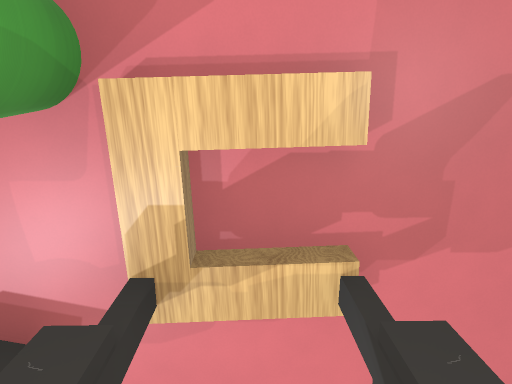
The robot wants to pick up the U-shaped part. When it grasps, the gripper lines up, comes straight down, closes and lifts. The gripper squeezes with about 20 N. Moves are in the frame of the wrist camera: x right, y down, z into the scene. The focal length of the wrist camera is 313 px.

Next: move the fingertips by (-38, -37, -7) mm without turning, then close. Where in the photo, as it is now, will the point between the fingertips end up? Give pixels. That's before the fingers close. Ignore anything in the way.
(150, 201)

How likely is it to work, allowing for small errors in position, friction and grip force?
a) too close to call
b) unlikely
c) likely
c

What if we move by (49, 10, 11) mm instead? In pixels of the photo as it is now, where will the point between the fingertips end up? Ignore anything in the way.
(357, 306)
